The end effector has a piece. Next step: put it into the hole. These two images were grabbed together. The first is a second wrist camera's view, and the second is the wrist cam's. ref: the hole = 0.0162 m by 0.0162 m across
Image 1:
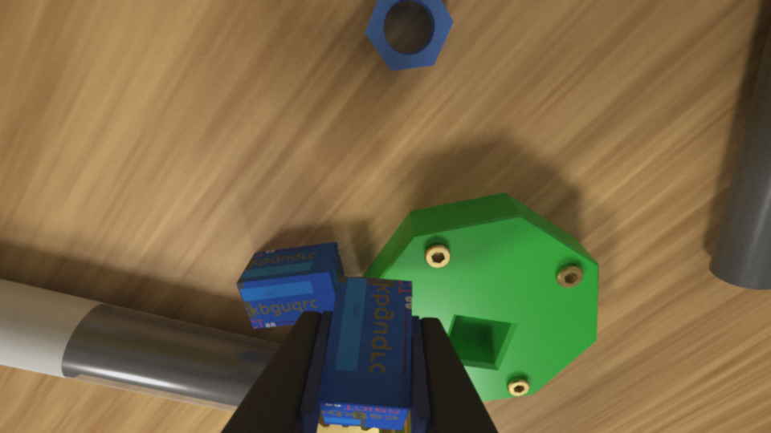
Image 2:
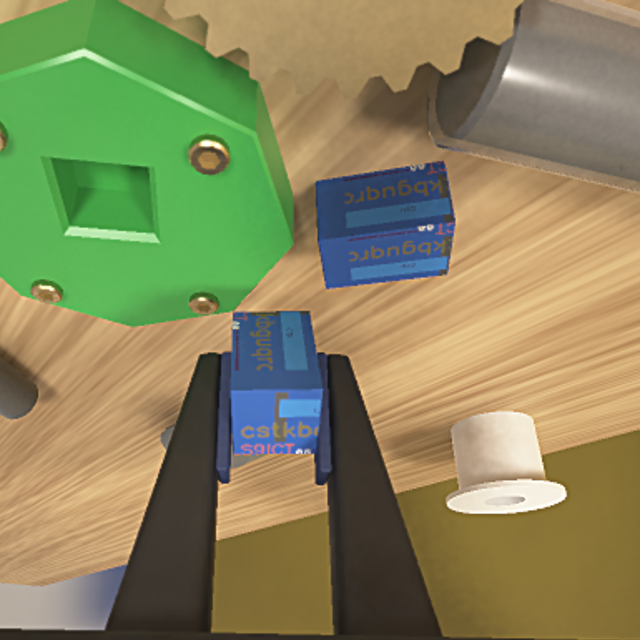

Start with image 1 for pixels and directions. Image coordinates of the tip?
(374, 295)
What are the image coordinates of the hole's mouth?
(477, 343)
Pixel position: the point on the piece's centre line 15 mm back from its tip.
(368, 362)
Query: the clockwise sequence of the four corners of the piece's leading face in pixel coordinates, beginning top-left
(339, 274), (412, 280), (406, 313), (341, 308)
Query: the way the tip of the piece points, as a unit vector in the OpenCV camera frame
[0.06, -0.76, 0.65]
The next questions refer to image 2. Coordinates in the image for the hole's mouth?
(105, 203)
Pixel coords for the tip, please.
(270, 342)
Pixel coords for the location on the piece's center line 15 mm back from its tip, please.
(273, 387)
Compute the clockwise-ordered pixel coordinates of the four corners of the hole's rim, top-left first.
(49, 162), (148, 172), (153, 238), (68, 231)
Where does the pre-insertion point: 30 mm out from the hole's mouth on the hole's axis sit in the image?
(79, 347)
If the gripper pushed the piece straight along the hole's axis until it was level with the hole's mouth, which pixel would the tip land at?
(271, 290)
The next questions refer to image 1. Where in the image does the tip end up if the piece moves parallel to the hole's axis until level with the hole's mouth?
(376, 263)
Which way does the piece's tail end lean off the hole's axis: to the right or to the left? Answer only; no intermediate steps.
left
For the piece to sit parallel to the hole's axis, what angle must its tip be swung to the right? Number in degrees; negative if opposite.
-7
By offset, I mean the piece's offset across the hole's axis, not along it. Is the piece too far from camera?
No
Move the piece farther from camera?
Yes
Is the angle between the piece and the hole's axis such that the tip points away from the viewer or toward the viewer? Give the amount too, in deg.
toward, 23°
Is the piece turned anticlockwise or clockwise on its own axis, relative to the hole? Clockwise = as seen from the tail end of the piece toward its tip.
anticlockwise
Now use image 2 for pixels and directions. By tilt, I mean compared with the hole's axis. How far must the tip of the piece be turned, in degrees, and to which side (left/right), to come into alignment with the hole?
2 degrees, left
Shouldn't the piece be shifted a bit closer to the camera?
Yes
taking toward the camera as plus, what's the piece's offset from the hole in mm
-20.3 mm
